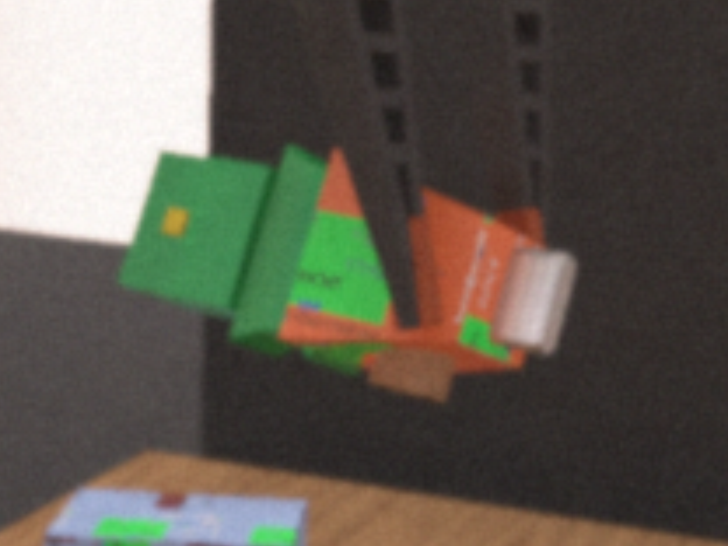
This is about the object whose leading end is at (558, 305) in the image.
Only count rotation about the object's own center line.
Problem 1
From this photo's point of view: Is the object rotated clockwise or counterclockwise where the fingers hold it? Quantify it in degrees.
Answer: Clockwise, 19 degrees
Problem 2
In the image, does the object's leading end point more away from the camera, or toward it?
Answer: Toward
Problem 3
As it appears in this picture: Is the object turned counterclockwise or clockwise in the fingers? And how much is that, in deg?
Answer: Clockwise, 19 degrees
